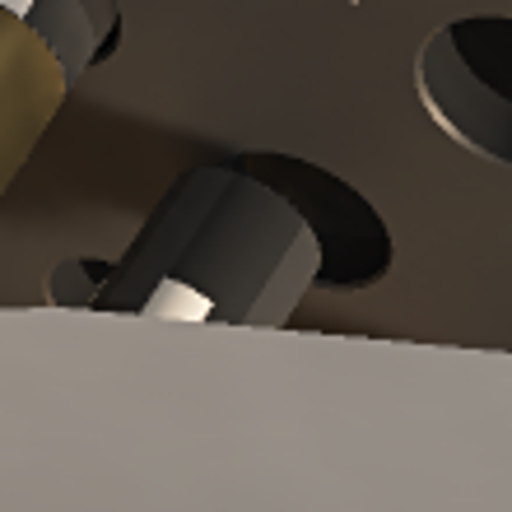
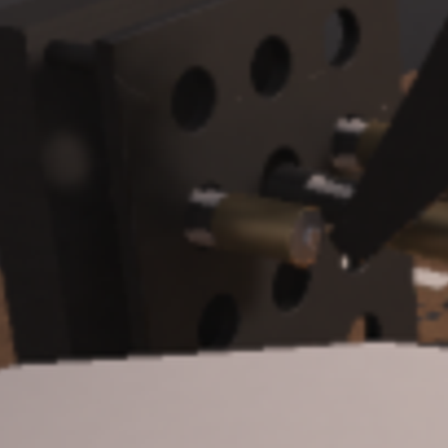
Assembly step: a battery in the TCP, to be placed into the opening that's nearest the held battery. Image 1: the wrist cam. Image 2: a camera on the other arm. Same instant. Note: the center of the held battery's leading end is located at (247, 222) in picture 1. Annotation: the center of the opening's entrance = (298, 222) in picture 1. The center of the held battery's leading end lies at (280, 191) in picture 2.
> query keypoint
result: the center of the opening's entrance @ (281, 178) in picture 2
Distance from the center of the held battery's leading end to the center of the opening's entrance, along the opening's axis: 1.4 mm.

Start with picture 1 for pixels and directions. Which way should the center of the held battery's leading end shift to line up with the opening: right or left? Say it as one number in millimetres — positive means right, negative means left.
2.8
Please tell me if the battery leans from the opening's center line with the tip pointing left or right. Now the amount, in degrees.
right, 3 deg
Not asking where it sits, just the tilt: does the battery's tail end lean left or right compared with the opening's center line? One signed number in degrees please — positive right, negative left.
-3
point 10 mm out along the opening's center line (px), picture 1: (231, 342)
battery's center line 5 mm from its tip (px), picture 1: (209, 280)
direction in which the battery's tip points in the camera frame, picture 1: [0.50, -0.70, 0.50]
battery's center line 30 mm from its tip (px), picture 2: (407, 223)
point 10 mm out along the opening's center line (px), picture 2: (323, 185)
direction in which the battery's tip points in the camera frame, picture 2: [-0.80, -0.22, 0.56]
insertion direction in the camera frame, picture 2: [-0.81, -0.17, 0.55]
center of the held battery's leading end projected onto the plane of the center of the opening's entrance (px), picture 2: (275, 189)
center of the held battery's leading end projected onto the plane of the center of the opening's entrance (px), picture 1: (256, 206)
